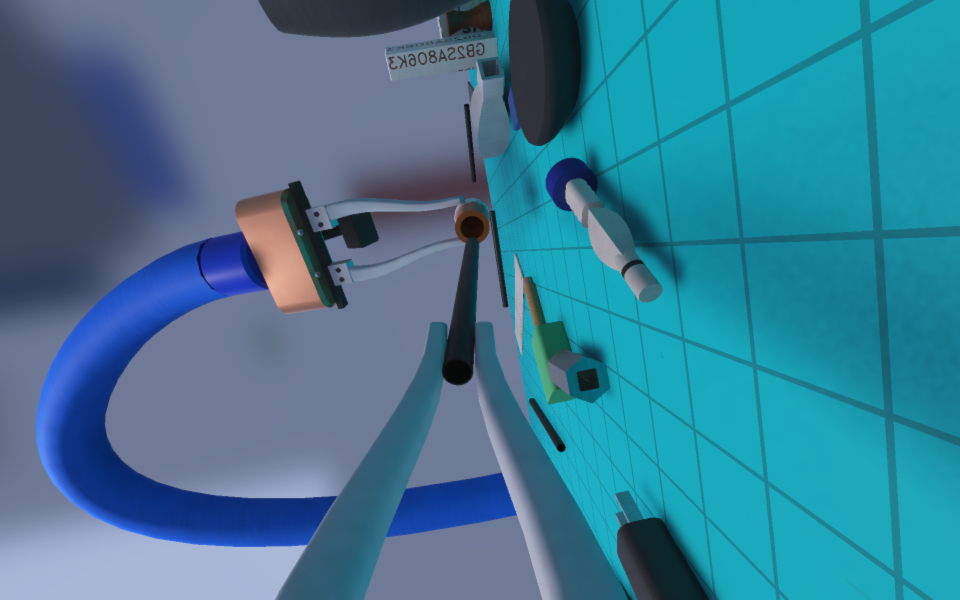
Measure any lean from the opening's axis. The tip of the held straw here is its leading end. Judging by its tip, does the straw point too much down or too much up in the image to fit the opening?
down

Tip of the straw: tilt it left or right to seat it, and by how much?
Left by 1.6°

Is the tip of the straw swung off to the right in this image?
Yes.

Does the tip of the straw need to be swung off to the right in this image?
No.

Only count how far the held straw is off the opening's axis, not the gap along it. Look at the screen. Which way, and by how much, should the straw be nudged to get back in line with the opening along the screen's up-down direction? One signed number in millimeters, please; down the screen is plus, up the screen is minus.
+1.7 mm

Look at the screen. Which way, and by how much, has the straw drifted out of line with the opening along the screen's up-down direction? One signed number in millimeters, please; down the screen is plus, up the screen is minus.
-1.7 mm
